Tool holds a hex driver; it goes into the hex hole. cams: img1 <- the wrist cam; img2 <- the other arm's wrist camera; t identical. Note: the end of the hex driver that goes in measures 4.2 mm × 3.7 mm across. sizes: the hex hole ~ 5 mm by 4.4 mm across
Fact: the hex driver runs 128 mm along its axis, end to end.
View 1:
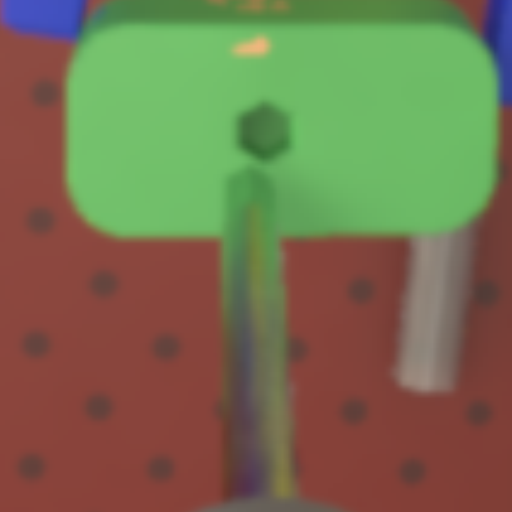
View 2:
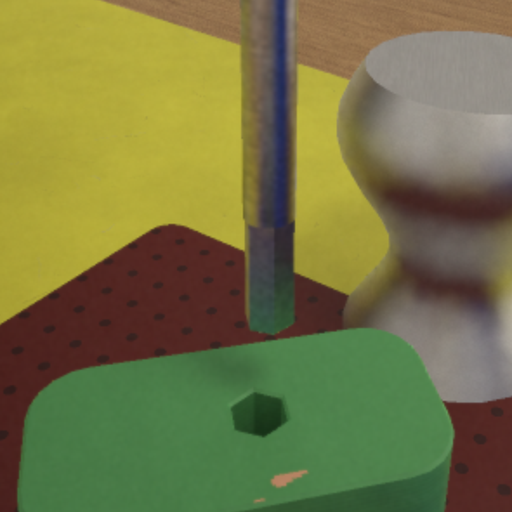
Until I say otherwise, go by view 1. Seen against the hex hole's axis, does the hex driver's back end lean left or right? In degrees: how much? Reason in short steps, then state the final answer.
Tip at (249, 189)
50 mm back along its center line: (259, 461)
If it were straight, that would be at (262, 405)
The difference has a component of 4.8 px left
At about 17.9 px/mm, that's 4.8 / 17.9 = 0.3 mm
Its back end leans asin(0.3 / 50) = 0° that way
=> 0 deg

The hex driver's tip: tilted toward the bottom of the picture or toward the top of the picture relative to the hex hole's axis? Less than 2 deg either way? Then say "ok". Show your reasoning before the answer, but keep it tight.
Tip at (249, 189)
50 mm back along its center line: (259, 461)
If it were straight, that would be at (262, 405)
The difference has a component of 56.0 px toward the bottom of the picture
At about 17.02 px/mm, that's 56.0 / 17.02 = 3.3 mm
Its back end leans asin(3.3 / 50) = 4° that way, so its tip points toward the top of the picture
=> up

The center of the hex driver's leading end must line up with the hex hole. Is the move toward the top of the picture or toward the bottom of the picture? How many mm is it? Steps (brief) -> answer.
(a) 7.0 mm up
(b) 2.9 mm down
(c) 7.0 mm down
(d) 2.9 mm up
Tip at (249, 189), hex hole at (265, 133)
Gap along the axis ≈ 6.7 mm
Pushed straight in, it lands at (247, 169)
Its miss has a component of 35.3 px toward the bottom of the picture
Scale that way ≈ 12.25 px/mm
Offset = 35.3 / 12.25 = 2.9 mm
=> d
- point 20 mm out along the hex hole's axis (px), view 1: (271, 194)
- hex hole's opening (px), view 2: (258, 411)
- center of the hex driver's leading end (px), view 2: (269, 321)
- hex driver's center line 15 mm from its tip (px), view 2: (269, 157)
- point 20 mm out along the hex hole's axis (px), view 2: (259, 204)
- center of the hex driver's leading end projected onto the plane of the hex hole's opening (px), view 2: (269, 383)

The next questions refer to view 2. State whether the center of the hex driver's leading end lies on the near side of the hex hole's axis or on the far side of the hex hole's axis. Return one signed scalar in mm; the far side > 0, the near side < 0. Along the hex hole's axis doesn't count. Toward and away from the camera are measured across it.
3.1

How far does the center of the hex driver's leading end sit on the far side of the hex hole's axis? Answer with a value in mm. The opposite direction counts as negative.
3.1

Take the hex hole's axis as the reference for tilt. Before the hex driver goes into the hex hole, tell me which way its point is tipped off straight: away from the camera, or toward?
Toward

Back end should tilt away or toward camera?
toward

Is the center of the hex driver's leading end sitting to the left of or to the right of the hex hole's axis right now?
right
